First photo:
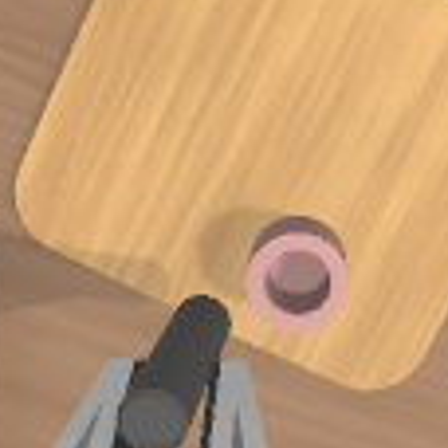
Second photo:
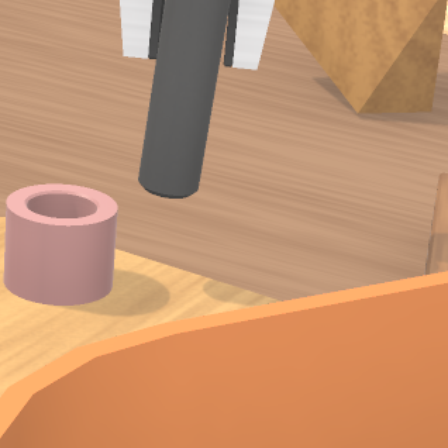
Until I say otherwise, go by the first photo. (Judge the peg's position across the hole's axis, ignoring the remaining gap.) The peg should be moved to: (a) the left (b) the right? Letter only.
b
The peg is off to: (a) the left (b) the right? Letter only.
a
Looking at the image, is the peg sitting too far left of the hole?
Yes
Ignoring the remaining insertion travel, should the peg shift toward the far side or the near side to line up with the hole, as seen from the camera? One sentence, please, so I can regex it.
It should shift toward the near side.
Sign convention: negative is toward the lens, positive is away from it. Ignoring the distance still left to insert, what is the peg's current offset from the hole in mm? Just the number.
8.2
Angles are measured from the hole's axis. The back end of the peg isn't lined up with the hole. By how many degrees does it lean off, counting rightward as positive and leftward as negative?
-4°
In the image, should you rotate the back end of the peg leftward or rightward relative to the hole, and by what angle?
Rightward, 4°
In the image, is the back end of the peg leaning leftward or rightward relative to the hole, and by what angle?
Leftward, 4°
